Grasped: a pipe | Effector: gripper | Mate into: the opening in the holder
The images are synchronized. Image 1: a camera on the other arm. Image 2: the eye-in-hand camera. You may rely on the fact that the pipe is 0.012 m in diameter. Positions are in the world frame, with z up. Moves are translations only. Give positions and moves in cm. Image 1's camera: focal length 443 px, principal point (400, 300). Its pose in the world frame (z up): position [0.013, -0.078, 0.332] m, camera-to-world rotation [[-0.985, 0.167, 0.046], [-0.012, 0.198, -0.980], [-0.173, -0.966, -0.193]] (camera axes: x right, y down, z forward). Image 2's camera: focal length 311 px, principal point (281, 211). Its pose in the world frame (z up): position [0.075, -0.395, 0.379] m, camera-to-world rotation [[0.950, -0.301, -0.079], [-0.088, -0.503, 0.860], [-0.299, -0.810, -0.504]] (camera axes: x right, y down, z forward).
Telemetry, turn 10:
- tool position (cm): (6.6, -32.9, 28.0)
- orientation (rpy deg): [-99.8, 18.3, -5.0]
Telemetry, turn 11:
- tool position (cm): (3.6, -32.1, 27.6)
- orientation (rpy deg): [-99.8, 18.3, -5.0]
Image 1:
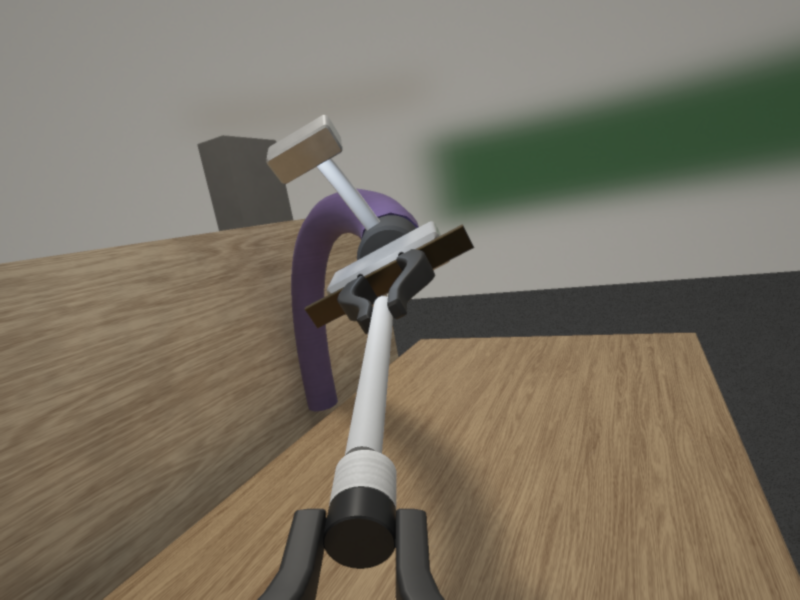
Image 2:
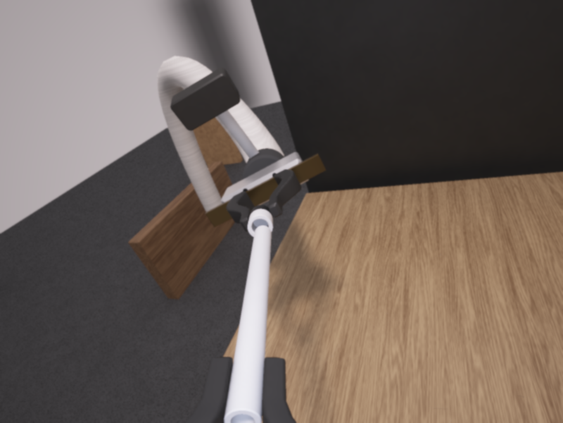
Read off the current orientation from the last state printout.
[-99.8, 18.3, -5.0]
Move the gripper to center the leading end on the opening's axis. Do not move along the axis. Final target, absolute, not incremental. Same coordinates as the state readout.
(3.4, -32.1, 27.8)
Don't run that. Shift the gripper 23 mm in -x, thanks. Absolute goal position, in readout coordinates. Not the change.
(1.3, -32.1, 27.6)
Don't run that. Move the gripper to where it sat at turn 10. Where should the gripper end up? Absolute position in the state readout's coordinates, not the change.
(6.6, -32.9, 28.0)
